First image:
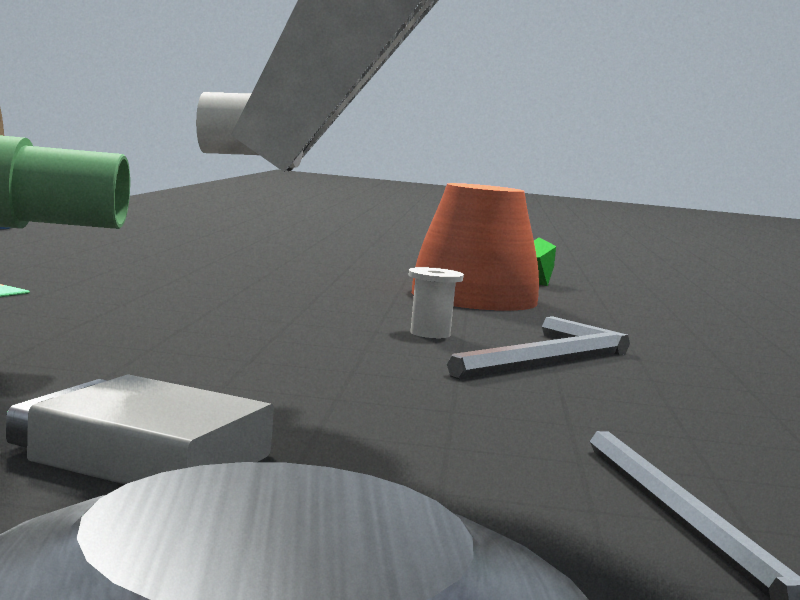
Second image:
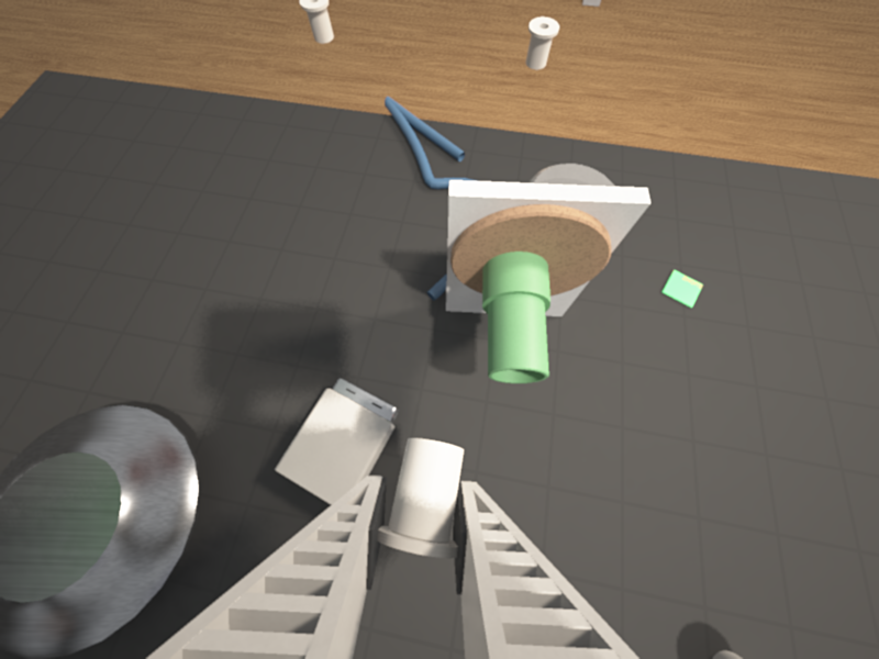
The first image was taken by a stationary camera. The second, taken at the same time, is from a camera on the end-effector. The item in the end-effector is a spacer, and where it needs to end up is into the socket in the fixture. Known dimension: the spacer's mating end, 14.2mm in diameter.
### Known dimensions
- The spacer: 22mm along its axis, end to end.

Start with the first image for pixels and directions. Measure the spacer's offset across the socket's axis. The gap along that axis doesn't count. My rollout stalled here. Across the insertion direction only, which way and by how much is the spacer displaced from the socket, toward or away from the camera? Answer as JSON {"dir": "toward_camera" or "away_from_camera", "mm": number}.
{"dir": "toward_camera", "mm": 26}
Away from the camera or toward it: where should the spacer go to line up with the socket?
Away from it
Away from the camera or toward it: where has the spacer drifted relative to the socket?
Toward it
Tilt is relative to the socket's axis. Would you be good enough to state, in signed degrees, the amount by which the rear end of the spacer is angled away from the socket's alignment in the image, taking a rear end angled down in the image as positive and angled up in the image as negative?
-2.6°
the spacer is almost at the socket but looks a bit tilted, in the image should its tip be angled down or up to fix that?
its tip should be angled up.
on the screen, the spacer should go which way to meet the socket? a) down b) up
a
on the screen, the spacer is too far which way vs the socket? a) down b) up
b
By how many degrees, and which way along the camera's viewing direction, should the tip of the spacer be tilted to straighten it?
7.8° toward the camera
